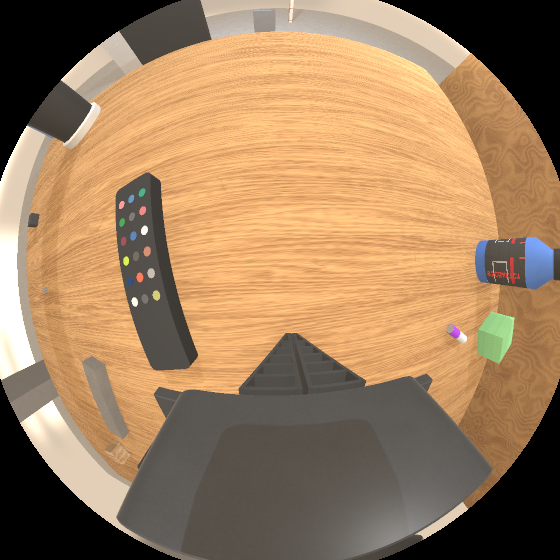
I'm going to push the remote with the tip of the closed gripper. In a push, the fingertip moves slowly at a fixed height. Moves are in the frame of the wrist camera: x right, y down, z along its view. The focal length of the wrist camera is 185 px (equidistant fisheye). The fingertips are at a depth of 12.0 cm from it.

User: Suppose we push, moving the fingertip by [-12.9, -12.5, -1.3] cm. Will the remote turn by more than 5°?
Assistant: Yes
